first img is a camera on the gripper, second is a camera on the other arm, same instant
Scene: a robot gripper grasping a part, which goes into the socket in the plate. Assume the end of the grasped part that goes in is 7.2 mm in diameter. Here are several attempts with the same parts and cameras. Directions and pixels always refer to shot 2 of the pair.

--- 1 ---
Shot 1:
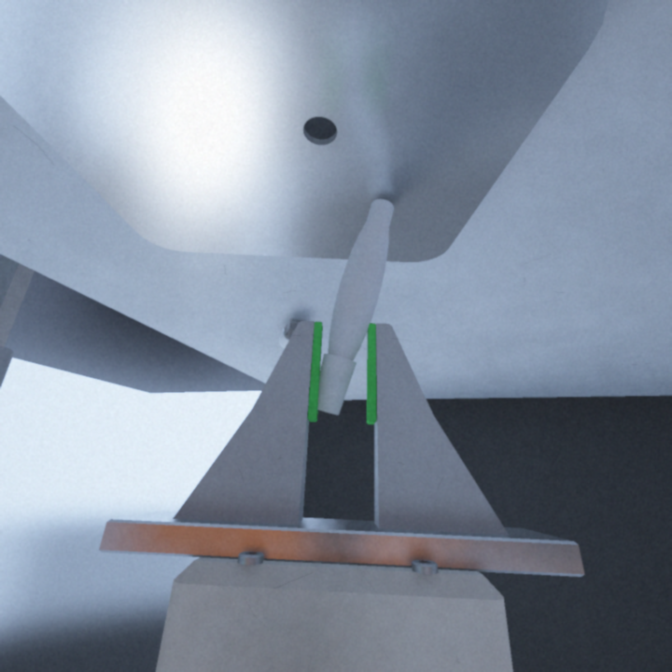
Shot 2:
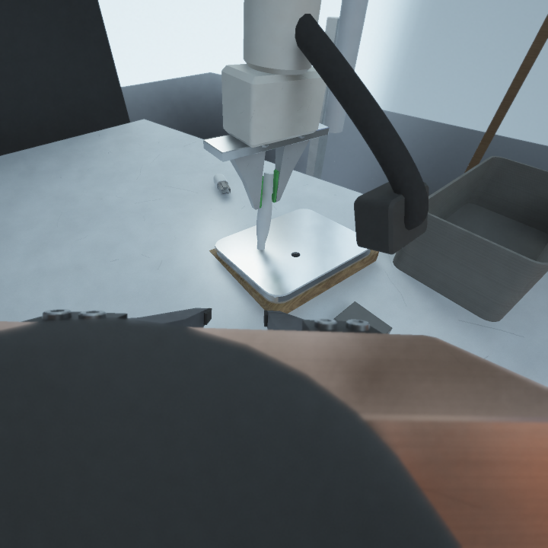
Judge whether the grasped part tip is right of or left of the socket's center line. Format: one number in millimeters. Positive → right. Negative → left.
-31.1

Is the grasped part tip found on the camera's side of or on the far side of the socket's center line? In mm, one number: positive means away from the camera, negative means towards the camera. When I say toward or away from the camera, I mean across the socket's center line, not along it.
8.1
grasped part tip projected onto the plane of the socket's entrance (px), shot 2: (260, 249)
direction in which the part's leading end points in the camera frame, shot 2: [-0.12, 0.89, 0.45]

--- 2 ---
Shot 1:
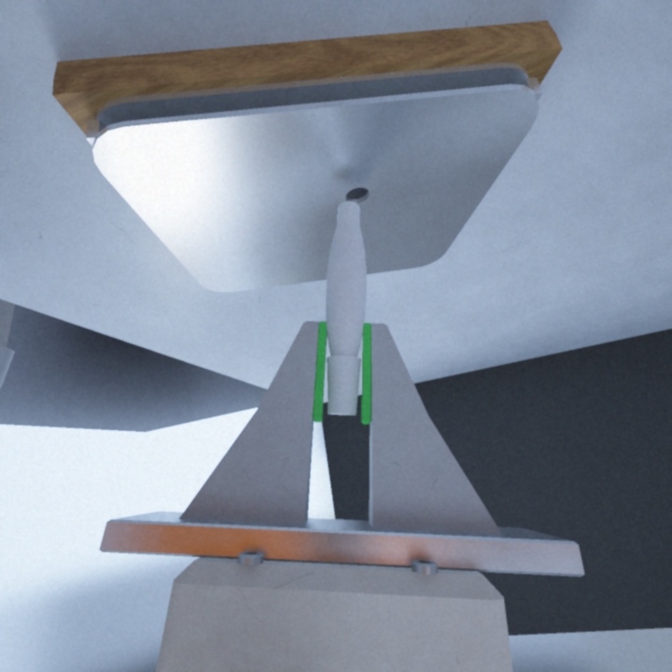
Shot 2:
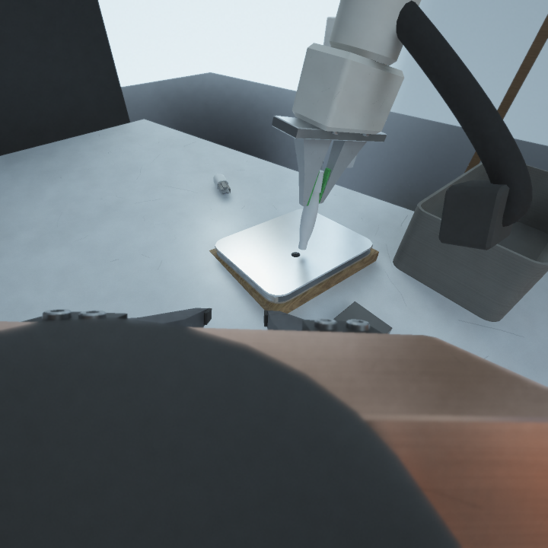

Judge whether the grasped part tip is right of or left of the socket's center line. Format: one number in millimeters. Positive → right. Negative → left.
5.4

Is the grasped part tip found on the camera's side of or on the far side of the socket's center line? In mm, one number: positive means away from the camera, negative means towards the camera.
0.5
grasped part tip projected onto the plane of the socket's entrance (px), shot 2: (301, 254)
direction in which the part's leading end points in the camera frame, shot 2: [-0.14, 0.84, 0.52]

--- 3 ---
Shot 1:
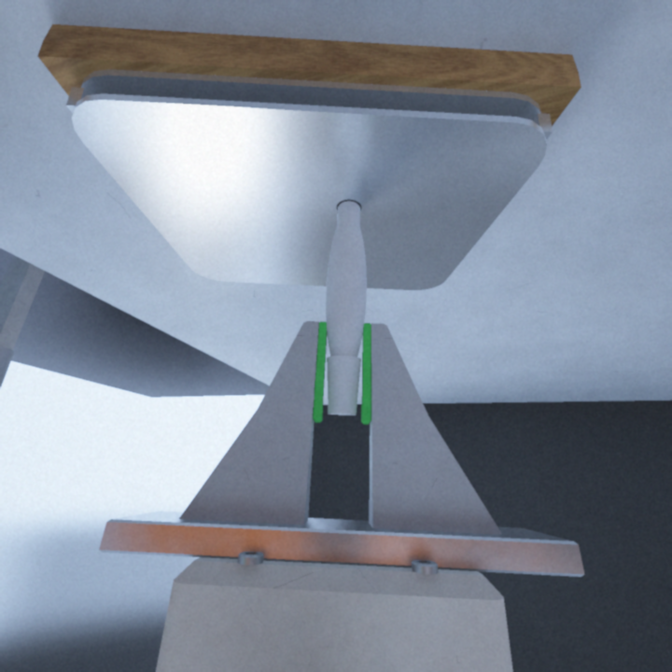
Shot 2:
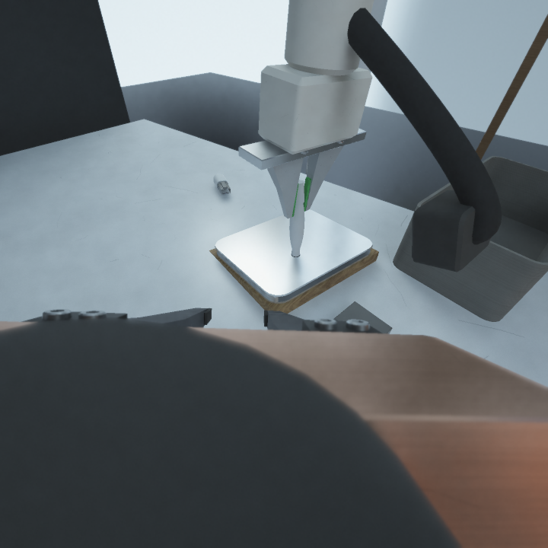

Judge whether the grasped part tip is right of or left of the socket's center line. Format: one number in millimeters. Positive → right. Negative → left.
0.0

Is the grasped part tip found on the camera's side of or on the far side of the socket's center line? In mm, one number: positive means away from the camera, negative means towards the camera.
0.0
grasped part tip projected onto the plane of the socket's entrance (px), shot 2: (295, 254)
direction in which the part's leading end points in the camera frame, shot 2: [0.01, 0.78, 0.63]

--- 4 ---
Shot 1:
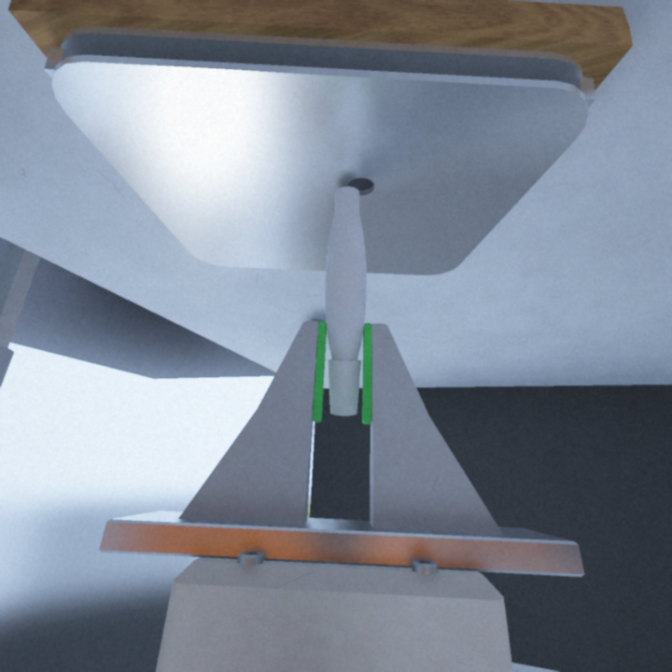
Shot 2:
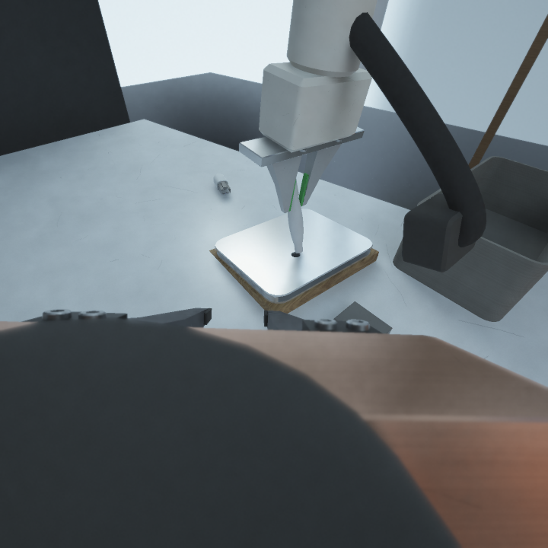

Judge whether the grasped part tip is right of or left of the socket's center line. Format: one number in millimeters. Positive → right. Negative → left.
2.8

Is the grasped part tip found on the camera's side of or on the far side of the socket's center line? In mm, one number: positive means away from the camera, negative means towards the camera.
2.9
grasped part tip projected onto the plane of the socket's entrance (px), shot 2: (298, 252)
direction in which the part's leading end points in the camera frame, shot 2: [0.14, 0.85, 0.51]

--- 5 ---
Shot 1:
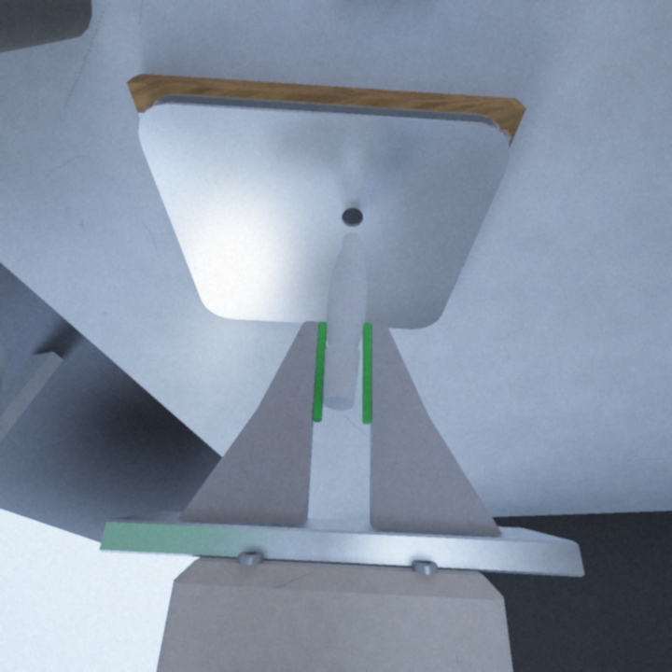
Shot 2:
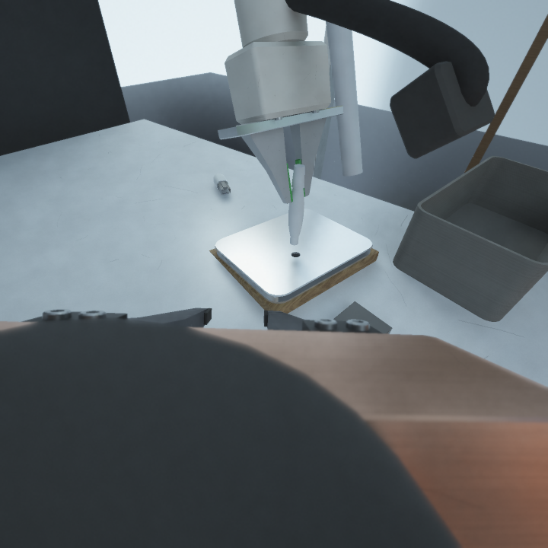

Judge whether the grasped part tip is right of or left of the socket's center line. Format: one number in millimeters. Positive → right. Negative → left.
-1.8

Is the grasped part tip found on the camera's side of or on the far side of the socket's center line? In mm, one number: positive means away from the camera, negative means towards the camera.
1.7
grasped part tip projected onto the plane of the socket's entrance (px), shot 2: (293, 253)
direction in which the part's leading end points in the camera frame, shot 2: [-0.02, 0.80, 0.61]
